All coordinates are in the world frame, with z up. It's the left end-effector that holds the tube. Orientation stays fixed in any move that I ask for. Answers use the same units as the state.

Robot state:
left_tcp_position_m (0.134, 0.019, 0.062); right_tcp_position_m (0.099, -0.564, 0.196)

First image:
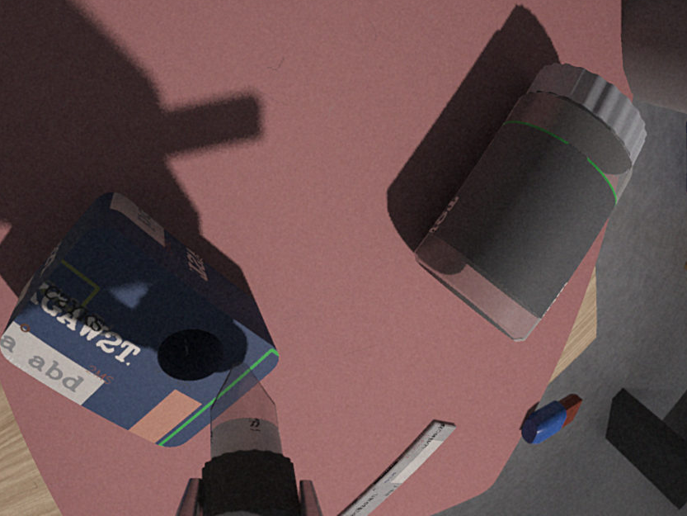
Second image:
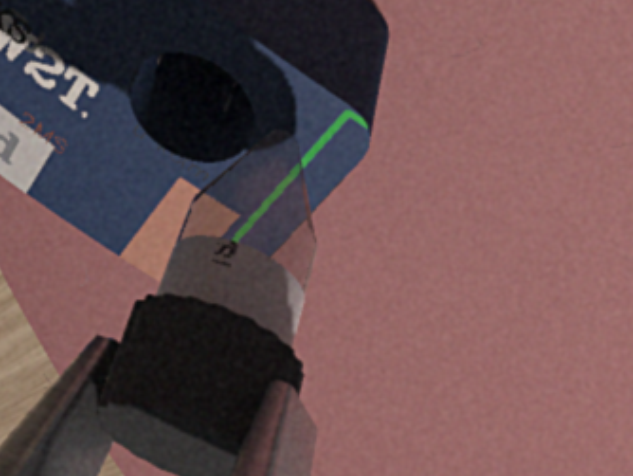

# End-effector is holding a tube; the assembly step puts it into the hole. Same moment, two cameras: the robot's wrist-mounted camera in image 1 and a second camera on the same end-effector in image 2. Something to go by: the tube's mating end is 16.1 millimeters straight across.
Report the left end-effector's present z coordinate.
0.062
